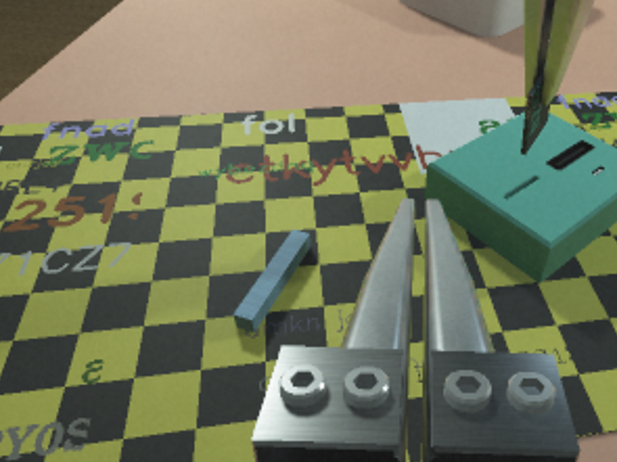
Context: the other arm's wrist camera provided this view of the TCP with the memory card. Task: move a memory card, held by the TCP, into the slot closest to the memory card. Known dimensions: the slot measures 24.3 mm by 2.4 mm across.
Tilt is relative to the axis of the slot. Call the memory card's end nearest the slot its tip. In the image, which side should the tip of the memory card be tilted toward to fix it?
Left
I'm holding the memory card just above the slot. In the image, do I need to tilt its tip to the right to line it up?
No
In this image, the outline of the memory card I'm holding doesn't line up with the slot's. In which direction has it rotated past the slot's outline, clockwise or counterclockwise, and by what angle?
Counterclockwise, 16°.
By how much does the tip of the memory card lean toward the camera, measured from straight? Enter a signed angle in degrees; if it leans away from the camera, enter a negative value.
-10°
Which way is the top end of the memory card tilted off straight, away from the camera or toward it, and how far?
Toward the camera, 10 degrees
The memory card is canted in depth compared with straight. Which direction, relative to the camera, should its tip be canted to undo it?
Toward the camera
